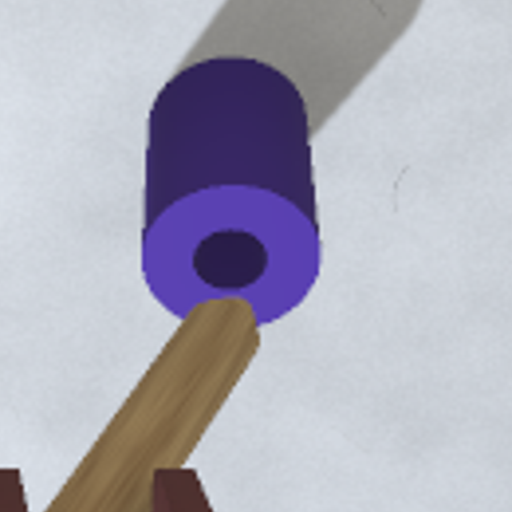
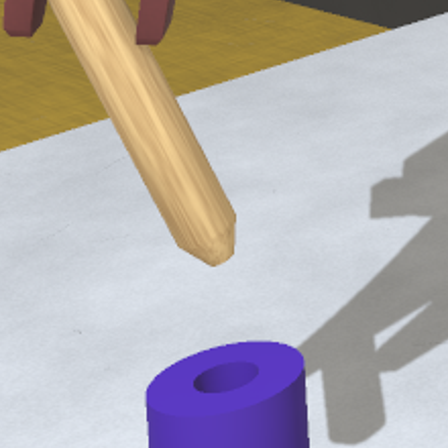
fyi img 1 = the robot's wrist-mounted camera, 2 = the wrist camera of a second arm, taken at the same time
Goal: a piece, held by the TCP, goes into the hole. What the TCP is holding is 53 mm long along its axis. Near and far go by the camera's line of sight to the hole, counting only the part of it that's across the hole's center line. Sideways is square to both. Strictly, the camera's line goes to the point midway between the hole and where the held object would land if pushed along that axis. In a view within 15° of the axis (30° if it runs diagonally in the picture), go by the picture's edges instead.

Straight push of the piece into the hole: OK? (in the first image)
Not yet. Swing the piece's tail end 20.1° right and 4.5° farther from the camera, pivoting on its tip. Shift the piece 0.8 mm left and 4.2 mm farther from the camera. Then slide it straight in.
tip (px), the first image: [237, 310]
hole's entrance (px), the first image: [230, 259]
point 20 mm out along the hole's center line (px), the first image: [232, 353]
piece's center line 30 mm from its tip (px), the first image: [142, 449]
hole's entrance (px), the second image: [226, 377]
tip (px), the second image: [222, 259]
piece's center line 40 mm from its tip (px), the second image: [105, 35]
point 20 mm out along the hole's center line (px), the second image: [218, 253]
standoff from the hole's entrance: 17.2 mm
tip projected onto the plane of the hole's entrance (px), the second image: [229, 363]
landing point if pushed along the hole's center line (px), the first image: [235, 232]
